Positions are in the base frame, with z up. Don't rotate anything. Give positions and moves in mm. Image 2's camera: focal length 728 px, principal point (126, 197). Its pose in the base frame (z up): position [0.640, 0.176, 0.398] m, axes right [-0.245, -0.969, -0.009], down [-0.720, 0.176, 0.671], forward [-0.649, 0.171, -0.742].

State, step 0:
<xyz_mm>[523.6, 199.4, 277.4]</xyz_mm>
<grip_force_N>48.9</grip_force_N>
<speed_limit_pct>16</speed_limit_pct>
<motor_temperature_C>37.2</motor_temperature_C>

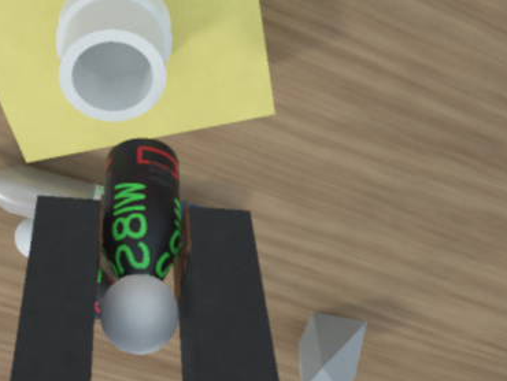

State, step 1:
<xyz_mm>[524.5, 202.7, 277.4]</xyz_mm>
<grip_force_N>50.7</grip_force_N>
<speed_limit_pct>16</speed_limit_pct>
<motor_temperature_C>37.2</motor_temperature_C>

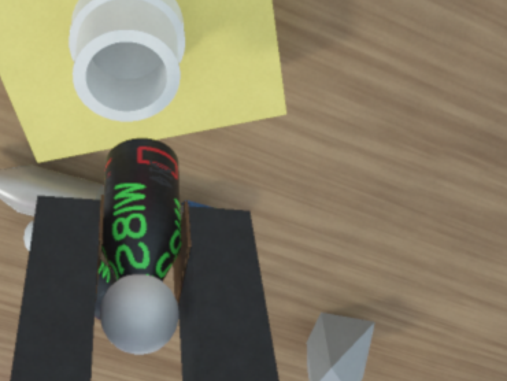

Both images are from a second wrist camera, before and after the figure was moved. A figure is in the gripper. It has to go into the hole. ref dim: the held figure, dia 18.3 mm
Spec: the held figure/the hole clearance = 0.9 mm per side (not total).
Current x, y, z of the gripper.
[524.5, 202.7, 277.4]
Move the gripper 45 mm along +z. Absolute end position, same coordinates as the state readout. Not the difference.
[524.5, 202.7, 322.4]
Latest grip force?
50.7 N
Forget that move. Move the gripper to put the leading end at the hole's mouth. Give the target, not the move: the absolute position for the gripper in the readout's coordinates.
[542.0, 202.4, 265.0]
